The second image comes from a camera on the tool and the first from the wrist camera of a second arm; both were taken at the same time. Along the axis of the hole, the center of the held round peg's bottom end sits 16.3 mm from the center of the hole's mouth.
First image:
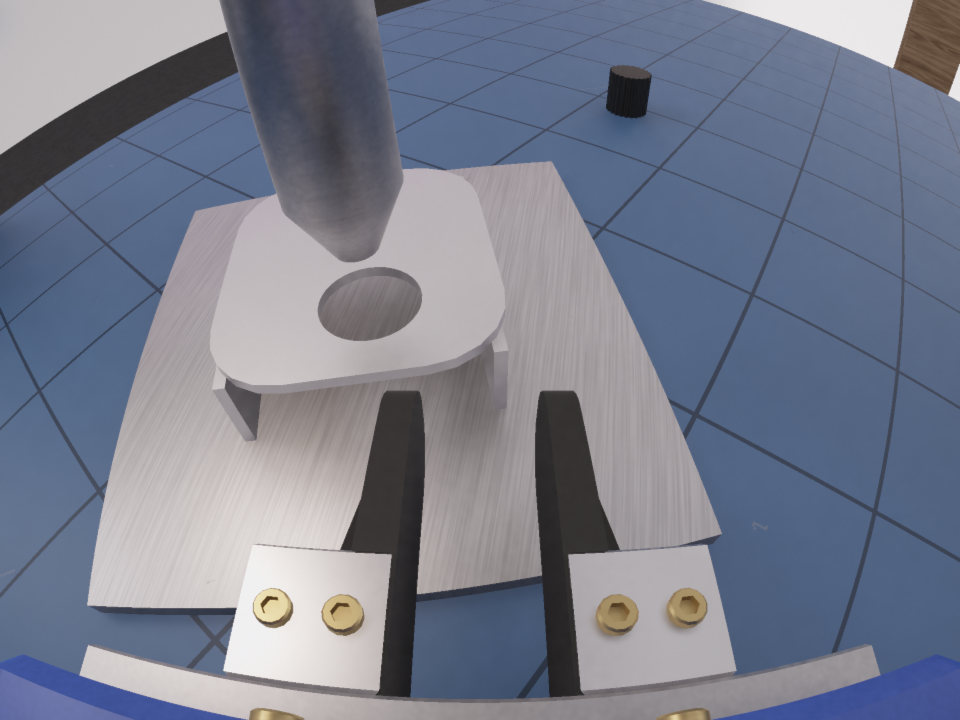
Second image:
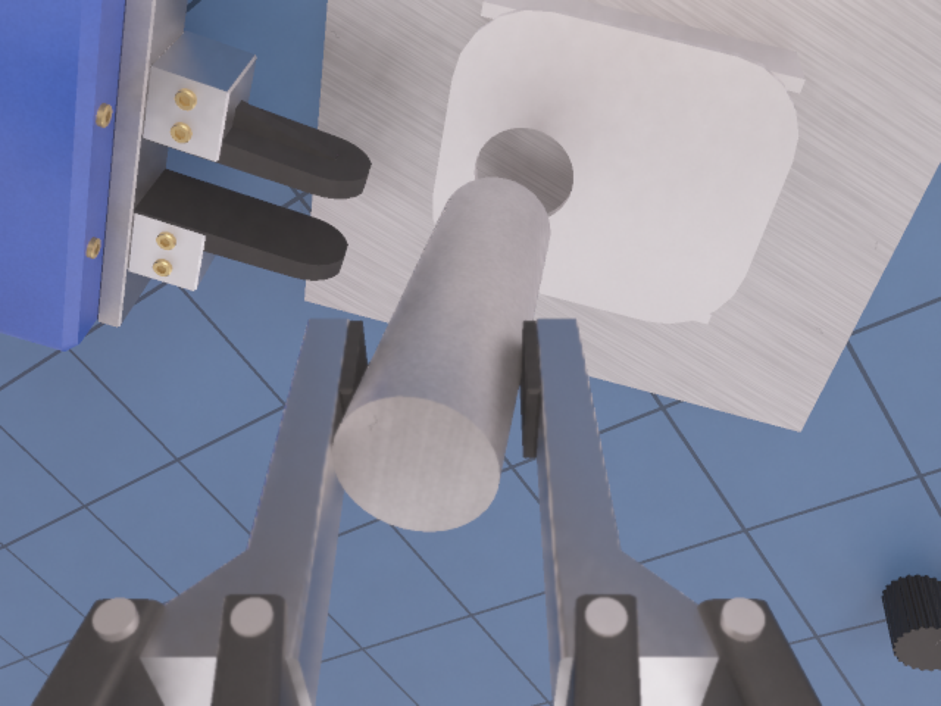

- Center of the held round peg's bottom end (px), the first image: (357, 248)
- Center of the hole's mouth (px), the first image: (369, 301)
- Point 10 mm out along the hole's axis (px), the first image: (361, 266)
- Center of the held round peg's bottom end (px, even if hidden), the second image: (503, 204)
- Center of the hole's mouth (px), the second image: (523, 176)
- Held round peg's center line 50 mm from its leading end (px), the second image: (466, 315)
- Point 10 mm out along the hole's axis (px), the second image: (516, 194)
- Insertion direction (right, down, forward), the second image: [0.20, -0.55, 0.81]
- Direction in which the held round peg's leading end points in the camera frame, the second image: [0.15, -0.52, 0.84]
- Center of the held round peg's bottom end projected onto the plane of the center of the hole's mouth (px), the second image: (515, 175)
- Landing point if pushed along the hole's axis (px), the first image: (370, 307)
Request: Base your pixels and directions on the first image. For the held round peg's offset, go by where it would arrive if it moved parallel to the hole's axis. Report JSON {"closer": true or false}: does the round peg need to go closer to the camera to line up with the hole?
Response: {"closer": false}
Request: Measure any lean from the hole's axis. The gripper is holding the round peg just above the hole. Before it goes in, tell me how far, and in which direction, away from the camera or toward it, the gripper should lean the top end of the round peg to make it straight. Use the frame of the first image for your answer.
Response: 2 degrees, toward the camera
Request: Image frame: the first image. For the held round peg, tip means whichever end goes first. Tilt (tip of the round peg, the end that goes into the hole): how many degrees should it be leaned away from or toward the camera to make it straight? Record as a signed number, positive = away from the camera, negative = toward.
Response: 2°
